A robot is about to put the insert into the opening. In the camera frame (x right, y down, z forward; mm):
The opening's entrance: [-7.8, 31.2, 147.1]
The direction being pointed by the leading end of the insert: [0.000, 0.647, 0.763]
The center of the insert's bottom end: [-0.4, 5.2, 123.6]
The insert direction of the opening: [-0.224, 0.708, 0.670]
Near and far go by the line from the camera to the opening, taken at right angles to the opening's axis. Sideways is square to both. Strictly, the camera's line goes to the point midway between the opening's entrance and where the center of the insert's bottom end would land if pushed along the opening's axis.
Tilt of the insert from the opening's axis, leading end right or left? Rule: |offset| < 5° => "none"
Right

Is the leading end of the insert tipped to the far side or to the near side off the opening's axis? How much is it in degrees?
Far side, 9°

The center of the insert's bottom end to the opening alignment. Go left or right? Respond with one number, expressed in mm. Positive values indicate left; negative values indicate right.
-1

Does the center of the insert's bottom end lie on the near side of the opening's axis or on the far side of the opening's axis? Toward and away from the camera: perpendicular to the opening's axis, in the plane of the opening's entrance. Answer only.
Far side
